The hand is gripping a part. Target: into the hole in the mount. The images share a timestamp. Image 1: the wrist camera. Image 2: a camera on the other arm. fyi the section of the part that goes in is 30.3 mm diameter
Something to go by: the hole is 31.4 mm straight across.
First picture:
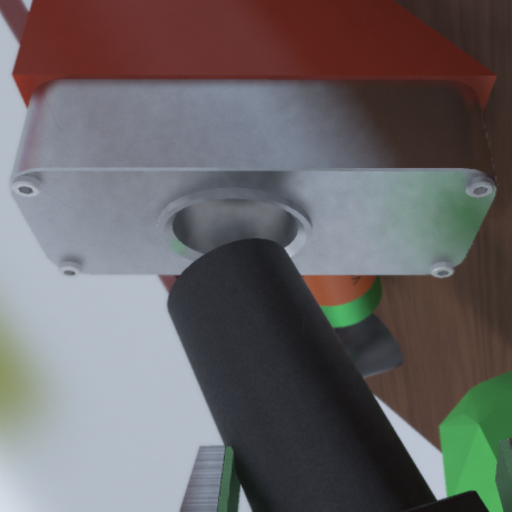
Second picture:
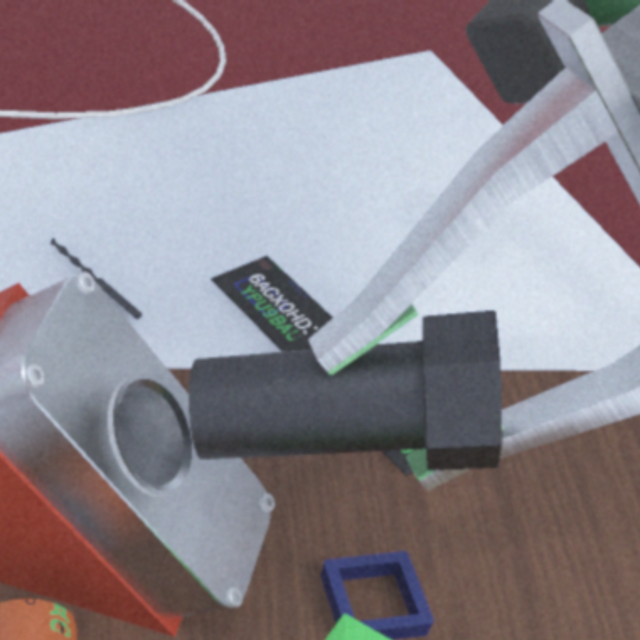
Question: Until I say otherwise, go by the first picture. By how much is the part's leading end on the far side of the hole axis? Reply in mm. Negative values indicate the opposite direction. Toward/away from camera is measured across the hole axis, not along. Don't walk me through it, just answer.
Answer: -4.9
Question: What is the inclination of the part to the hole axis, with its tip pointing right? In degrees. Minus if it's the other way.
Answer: -23.9
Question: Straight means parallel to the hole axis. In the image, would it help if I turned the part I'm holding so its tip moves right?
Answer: Yes
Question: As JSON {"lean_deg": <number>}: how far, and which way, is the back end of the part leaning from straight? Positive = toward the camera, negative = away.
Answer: {"lean_deg": 12.8}
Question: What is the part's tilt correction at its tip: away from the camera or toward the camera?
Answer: The tip needs 12.8° toward the camera.
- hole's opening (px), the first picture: [235, 236]
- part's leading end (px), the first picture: [230, 285]
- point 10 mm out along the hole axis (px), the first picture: [233, 273]
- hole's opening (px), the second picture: [155, 434]
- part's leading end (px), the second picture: [199, 409]
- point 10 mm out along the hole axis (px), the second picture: [180, 426]
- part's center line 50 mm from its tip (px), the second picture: [373, 398]
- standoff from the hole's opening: 15.6 mm
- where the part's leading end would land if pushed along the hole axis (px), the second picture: [159, 422]
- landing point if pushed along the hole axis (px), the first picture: [232, 226]
